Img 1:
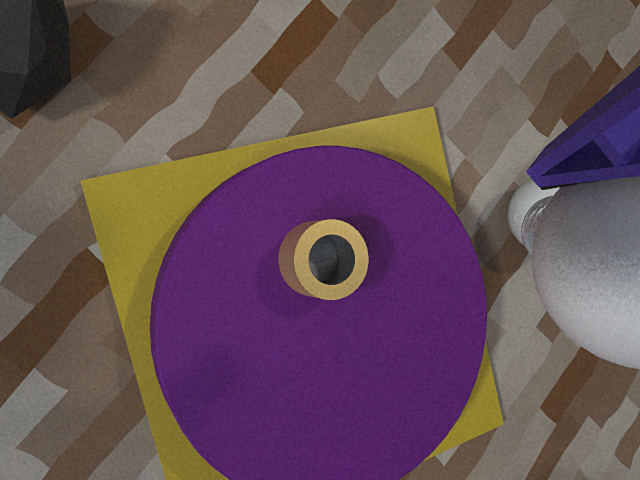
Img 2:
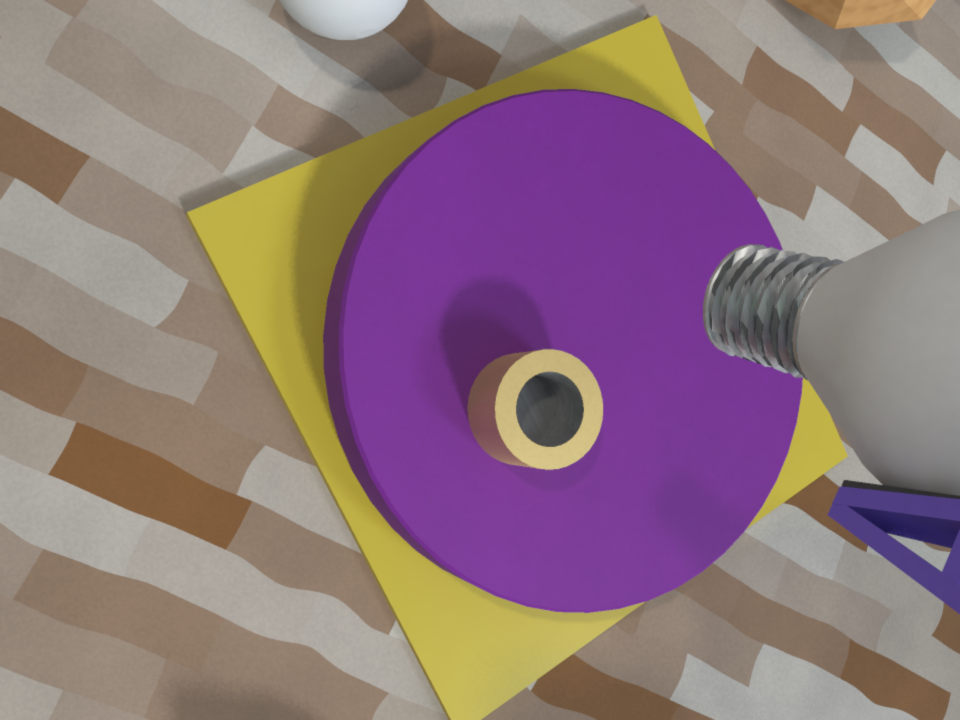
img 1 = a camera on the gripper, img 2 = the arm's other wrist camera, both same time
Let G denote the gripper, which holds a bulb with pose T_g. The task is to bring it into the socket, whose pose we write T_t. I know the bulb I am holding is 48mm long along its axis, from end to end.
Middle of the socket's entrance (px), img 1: (332,259)
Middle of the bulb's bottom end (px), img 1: (554,229)
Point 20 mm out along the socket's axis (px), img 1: (361,261)
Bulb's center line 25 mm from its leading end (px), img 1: (622,250)
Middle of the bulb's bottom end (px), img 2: (739,298)
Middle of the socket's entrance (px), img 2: (550,409)
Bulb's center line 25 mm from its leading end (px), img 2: (933,349)
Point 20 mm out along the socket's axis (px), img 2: (599,409)
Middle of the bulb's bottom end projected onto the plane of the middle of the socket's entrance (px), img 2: (500,339)
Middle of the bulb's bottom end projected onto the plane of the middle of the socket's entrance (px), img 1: (379,235)
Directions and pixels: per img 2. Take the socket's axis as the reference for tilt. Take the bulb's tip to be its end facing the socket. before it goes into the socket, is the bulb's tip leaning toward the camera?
yes
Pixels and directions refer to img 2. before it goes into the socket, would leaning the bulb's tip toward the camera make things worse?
yes
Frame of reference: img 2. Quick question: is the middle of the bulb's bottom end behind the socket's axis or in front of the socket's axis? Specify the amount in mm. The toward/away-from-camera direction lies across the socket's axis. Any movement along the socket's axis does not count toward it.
In front, 10 mm
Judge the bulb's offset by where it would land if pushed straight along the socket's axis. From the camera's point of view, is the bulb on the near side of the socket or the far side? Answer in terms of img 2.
The near side.
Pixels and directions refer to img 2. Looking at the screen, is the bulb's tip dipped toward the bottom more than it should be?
No
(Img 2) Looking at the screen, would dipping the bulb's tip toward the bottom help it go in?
Yes
